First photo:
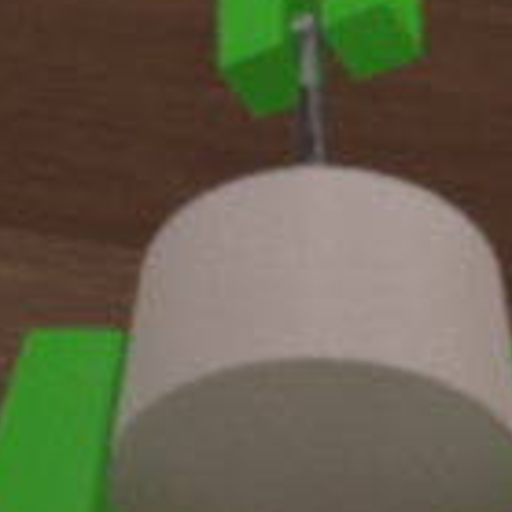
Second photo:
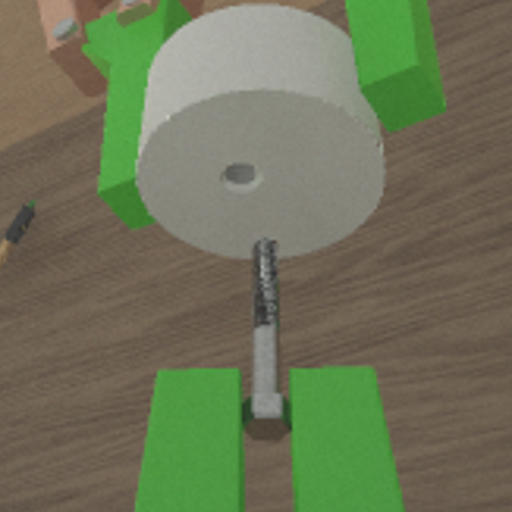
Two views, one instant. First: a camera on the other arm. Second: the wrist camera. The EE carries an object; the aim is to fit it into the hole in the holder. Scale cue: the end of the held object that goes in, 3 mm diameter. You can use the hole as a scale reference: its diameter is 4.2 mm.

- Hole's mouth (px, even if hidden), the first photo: [343, 282]
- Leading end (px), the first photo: [307, 175]
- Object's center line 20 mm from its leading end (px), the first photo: [313, 30]
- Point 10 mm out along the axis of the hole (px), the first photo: [341, 187]
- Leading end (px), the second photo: [265, 245]
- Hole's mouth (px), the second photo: [241, 177]
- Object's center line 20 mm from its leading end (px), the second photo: [267, 425]
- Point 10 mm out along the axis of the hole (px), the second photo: [241, 245]
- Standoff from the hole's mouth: 11.2 mm
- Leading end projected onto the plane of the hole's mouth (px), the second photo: [263, 168]
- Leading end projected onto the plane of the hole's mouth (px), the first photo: [305, 280]

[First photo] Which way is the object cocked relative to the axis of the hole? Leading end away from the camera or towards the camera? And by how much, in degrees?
Away, 1 deg

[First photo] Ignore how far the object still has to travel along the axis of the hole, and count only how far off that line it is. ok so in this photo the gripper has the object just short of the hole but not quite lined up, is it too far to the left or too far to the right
too far to the left
